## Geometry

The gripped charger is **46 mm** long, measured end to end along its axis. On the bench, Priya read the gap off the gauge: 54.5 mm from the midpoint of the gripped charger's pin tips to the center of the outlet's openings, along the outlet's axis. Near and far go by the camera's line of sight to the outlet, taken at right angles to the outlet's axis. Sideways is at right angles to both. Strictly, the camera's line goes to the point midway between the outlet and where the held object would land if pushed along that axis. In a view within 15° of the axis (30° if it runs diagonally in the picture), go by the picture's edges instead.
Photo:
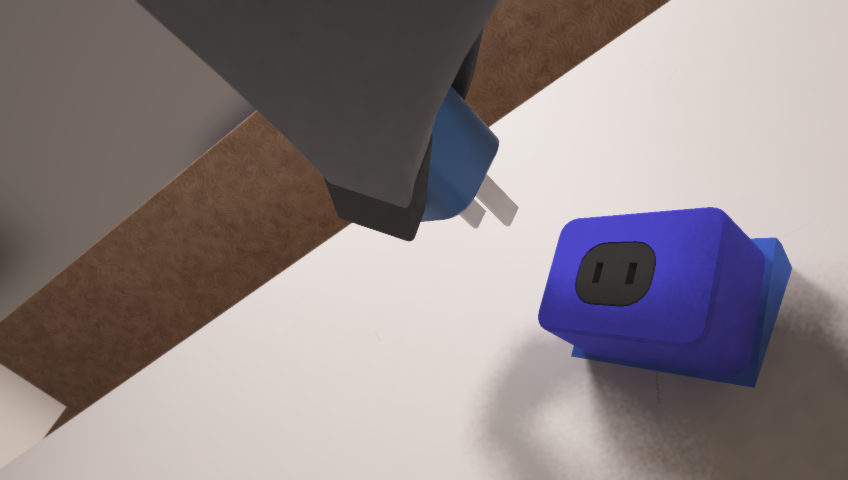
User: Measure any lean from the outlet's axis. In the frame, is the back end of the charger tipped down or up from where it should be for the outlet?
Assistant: up
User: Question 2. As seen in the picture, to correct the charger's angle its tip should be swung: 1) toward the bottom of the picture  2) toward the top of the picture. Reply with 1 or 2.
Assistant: 2
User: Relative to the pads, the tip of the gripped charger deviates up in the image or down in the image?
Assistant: down
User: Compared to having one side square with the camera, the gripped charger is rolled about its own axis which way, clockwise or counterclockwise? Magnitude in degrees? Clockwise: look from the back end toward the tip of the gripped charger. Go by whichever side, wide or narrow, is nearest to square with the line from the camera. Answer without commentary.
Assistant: counterclockwise, 33°
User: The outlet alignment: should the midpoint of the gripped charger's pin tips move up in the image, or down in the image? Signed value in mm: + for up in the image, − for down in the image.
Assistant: 6.9
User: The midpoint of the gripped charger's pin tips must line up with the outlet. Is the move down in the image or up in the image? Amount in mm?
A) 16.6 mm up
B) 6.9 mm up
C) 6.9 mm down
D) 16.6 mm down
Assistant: B
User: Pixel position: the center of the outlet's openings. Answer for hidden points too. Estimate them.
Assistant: [613, 273]
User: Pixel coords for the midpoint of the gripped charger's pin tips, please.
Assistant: [496, 219]
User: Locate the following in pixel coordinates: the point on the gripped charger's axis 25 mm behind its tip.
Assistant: [438, 161]
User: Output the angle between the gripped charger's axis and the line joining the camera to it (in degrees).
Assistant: 57°
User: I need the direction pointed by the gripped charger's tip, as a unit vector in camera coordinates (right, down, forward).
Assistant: [0.66, 0.57, 0.48]
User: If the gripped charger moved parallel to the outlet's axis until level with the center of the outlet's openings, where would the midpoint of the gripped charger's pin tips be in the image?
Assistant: [603, 291]
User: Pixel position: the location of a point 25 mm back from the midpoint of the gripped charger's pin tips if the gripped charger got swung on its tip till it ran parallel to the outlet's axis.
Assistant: [431, 175]
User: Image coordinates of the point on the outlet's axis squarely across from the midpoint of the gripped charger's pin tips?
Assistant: [507, 197]
